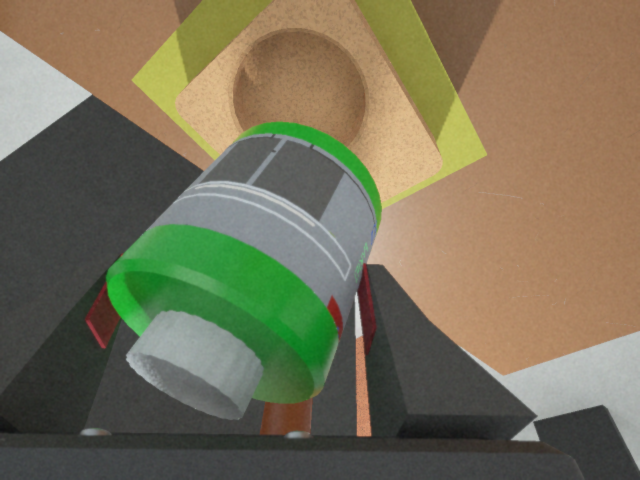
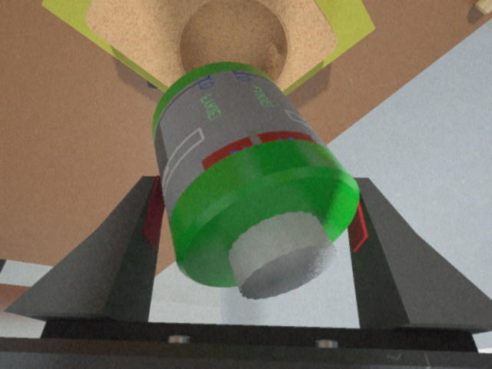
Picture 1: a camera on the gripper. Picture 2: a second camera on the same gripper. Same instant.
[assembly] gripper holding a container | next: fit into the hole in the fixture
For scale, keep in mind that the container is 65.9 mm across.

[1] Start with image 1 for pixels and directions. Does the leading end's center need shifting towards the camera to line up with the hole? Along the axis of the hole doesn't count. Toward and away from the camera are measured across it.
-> Yes
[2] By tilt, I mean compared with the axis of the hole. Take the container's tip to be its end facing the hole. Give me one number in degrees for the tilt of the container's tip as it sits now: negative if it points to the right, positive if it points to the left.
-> -15°
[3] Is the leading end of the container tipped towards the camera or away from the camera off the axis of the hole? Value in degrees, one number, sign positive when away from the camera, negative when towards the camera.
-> -7
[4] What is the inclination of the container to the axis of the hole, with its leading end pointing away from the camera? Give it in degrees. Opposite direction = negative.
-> -7
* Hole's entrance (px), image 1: x=298, y=108
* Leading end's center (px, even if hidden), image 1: x=301, y=197
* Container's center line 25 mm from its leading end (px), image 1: x=275, y=240
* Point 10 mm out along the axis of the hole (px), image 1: x=296, y=116
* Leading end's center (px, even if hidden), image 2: x=220, y=126
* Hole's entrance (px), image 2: x=234, y=58
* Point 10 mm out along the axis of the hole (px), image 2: x=234, y=66
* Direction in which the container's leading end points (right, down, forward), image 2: [-0.32, -0.71, 0.62]
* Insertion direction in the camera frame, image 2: [-0.05, -0.81, 0.59]
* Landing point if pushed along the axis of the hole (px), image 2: x=220, y=51
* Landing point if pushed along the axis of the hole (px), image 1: x=314, y=119
